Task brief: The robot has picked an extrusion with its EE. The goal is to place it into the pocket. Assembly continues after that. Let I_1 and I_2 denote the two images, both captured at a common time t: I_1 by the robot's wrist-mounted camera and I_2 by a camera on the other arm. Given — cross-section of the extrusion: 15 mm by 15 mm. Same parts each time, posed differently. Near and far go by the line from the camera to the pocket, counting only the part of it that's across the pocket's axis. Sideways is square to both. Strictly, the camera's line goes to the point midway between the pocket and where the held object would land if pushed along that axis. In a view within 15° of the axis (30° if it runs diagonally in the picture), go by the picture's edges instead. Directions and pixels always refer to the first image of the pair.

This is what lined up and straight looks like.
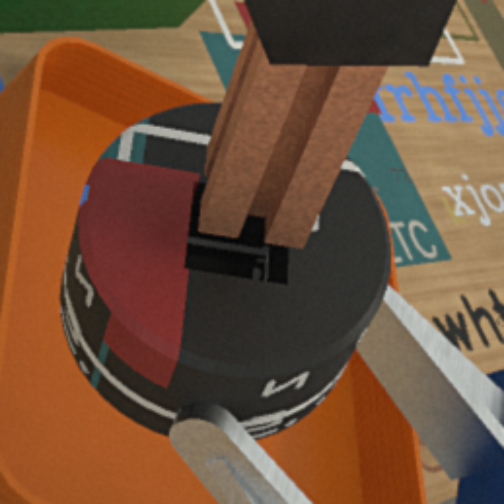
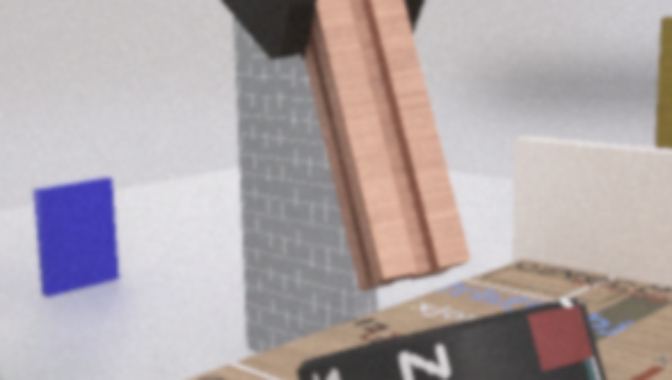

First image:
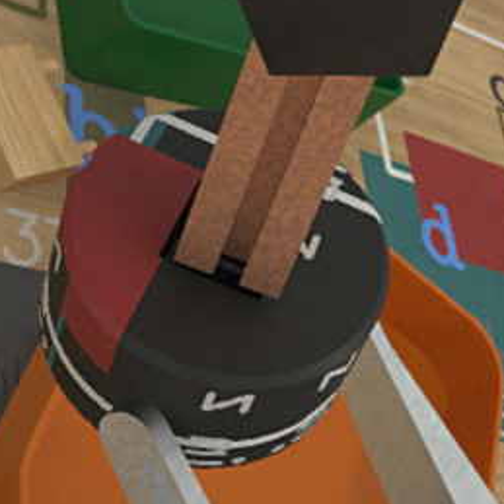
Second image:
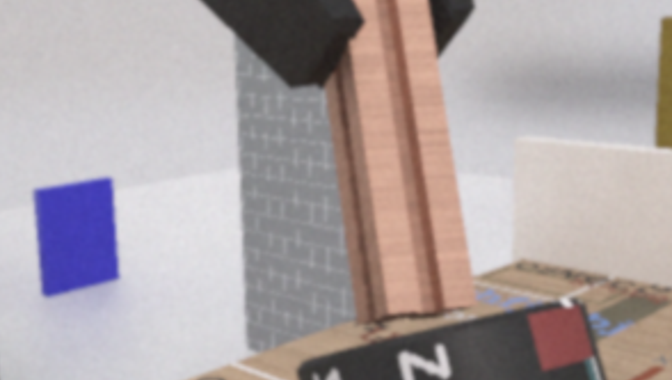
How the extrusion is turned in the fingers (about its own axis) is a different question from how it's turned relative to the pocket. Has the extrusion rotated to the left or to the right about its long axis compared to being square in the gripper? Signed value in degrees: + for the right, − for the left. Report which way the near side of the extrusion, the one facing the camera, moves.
-13

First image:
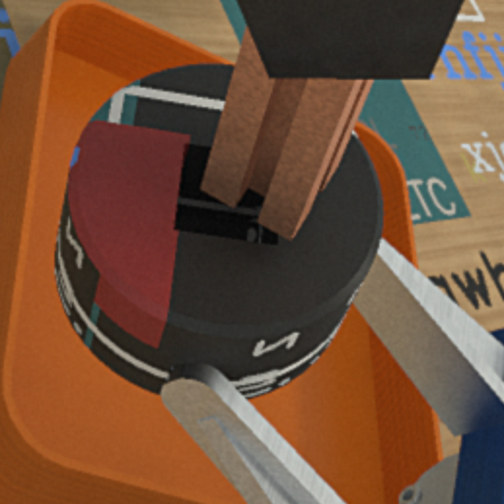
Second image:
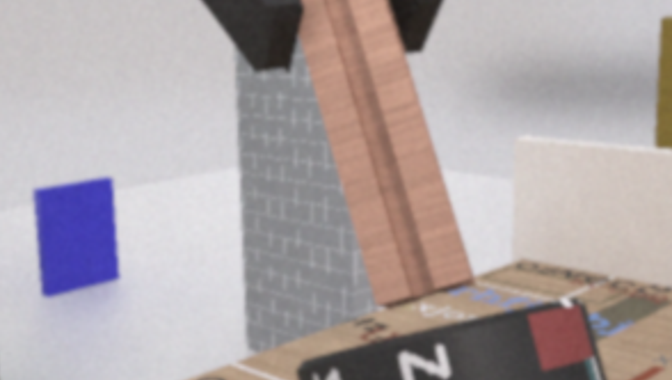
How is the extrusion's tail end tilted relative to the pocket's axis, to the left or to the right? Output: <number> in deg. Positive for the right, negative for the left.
-1

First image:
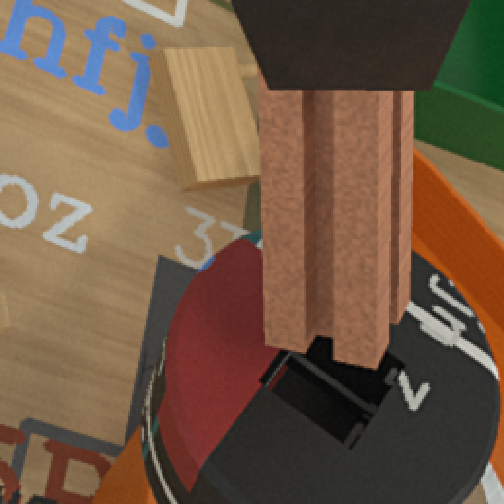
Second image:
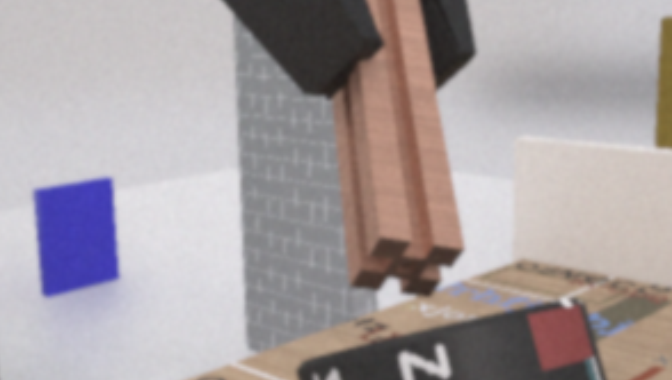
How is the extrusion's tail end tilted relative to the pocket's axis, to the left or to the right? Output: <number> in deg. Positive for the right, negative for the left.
-24
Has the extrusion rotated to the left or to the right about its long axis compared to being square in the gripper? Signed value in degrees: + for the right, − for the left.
-18
